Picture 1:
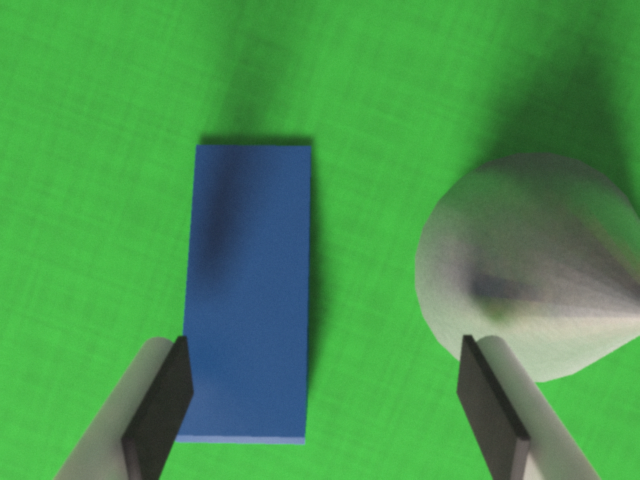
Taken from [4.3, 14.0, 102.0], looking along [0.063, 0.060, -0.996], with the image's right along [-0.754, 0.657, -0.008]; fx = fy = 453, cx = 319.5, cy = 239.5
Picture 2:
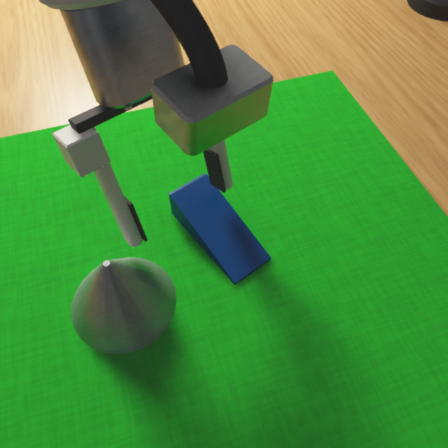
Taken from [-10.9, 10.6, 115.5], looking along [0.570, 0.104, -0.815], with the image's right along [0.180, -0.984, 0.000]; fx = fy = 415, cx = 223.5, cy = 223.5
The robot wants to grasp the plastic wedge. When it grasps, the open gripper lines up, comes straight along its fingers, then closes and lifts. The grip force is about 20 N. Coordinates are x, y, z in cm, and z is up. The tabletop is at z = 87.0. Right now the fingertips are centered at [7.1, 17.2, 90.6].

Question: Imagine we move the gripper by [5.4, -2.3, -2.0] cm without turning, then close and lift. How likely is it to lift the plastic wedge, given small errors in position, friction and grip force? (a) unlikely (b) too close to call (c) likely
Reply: a

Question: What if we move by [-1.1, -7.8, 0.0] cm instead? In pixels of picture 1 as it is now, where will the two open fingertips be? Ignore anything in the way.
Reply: [11, 106] and [290, 103]

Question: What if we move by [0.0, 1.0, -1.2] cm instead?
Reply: [227, 376] and [469, 375]
